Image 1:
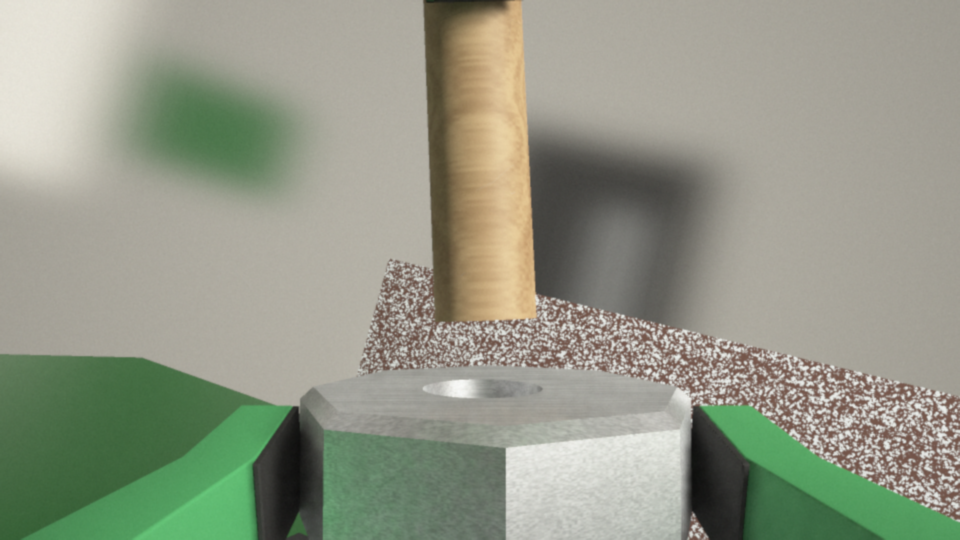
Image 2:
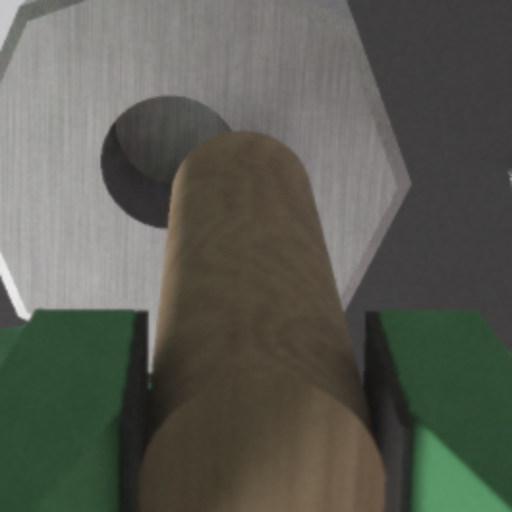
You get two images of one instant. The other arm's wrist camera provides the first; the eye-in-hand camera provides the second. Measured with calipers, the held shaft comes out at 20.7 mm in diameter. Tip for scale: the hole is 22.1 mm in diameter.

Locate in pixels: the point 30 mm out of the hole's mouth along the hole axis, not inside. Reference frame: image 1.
(482, 226)
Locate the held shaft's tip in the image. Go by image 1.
(485, 319)
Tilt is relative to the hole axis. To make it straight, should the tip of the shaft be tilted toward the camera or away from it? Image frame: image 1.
The tip should be tilted 1.8° away from the camera.
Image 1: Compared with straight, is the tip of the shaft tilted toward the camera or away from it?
The tip is tilted 1.8° toward the camera.
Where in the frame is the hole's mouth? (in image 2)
(170, 163)
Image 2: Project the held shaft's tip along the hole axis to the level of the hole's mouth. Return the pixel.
(242, 171)
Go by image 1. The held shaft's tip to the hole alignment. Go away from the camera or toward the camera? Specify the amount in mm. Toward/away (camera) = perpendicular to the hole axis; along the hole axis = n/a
Toward, 11.4 mm
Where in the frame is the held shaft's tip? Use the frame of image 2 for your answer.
(241, 198)
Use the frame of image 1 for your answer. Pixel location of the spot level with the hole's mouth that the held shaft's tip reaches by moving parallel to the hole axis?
(485, 379)
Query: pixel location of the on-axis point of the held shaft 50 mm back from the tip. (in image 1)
(475, 80)
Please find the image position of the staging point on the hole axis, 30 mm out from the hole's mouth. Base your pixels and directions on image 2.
(154, 237)
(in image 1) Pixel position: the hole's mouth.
(482, 387)
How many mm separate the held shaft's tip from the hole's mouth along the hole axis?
12.1 mm
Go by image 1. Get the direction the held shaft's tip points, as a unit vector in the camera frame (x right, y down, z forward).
[0.04, 1.00, -0.07]
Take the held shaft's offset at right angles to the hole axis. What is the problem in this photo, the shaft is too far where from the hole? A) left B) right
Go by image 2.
B
